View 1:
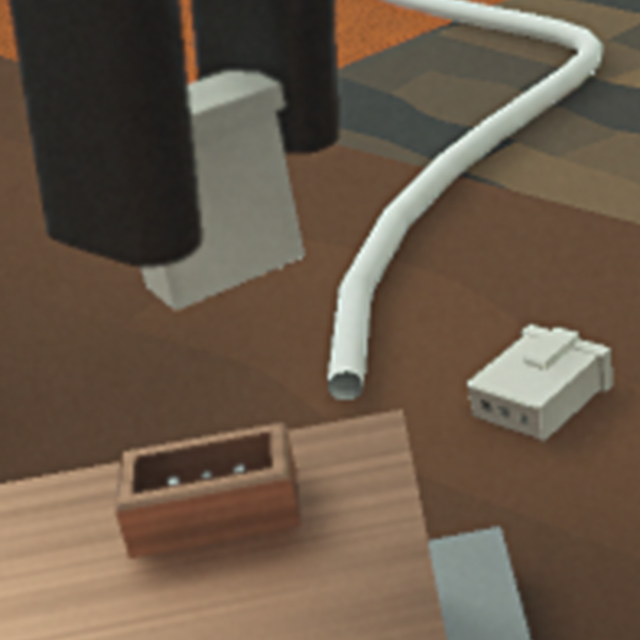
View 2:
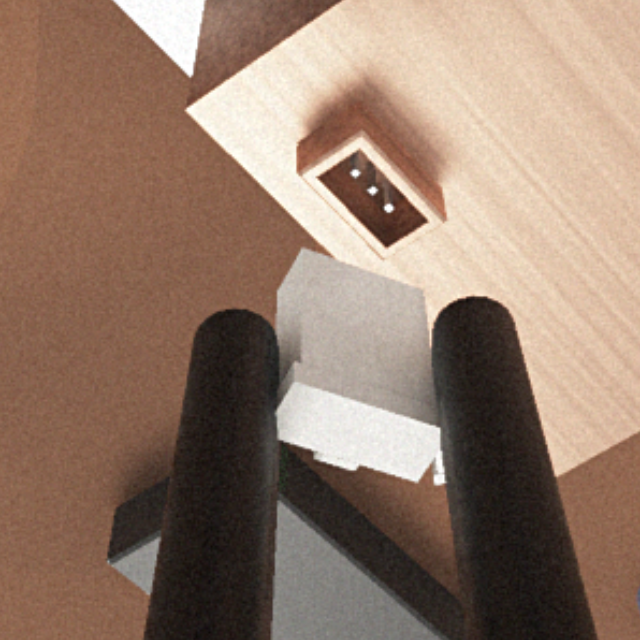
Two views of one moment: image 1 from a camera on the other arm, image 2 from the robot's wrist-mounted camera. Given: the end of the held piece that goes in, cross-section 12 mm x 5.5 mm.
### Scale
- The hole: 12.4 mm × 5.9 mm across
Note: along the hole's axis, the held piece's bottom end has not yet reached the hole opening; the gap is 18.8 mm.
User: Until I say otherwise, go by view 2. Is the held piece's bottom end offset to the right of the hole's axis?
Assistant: No
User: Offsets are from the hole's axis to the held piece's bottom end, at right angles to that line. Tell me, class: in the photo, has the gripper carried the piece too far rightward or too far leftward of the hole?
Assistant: It has carried it too far leftward.
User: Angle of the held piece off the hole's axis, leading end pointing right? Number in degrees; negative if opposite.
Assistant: 0
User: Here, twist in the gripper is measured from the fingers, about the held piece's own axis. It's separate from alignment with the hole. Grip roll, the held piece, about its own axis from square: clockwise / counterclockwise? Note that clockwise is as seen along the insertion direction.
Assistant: Clockwise
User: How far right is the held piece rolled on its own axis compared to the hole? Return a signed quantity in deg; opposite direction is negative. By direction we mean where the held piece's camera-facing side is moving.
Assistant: -27
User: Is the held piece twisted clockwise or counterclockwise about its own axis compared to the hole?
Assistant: Counterclockwise
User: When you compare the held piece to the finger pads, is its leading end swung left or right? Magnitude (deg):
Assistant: 0°
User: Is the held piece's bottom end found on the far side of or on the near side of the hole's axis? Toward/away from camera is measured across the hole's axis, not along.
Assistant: Near side
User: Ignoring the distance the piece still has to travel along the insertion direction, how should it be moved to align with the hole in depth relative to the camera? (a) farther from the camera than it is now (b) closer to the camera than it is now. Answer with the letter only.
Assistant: a
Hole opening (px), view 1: (202, 462)
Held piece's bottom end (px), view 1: (227, 274)
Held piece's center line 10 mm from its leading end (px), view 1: (201, 166)
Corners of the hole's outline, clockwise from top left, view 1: (134, 456), (270, 430), (272, 468), (131, 495)
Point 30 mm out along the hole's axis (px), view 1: (124, 161)
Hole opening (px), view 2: (373, 199)
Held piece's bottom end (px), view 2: (350, 288)
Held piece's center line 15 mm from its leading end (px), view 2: (357, 425)
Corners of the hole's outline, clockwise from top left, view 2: (315, 177), (359, 147), (429, 221), (386, 249)
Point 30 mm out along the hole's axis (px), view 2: (391, 431)
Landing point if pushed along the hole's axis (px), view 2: (344, 160)
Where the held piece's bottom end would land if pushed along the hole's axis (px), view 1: (268, 454)
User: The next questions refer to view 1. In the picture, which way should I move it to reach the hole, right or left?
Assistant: left
